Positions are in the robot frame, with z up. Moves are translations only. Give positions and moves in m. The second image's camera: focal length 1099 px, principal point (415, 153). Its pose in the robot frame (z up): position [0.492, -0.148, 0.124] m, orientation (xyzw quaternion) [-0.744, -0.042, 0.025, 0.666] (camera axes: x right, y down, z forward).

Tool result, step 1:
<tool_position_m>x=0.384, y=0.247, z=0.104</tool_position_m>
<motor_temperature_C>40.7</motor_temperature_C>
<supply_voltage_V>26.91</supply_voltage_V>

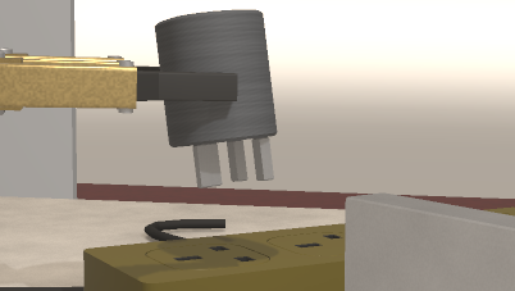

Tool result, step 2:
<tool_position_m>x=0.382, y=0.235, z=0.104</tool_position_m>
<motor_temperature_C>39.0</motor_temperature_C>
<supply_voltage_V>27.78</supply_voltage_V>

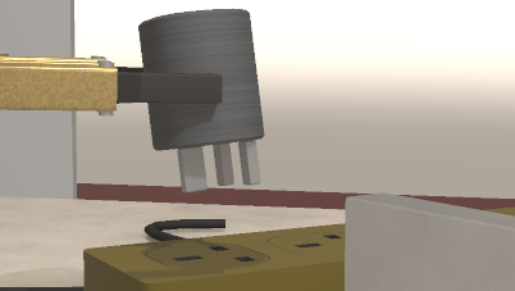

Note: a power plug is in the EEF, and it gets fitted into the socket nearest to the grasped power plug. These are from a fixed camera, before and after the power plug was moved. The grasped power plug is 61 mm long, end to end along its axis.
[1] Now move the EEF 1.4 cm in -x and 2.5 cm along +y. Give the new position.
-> x=0.368, y=0.260, z=0.104
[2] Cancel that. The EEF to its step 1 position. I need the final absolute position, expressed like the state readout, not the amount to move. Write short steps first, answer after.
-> Now at x=0.382, y=0.235, z=0.104
Move by x=0.002, y=0.012, z=0.000
x: 0.382 + 0.002 = 0.384
y: 0.235 + 0.012 = 0.247
z: 0.104 + 0.000 = 0.104
Answer: x=0.384, y=0.247, z=0.104
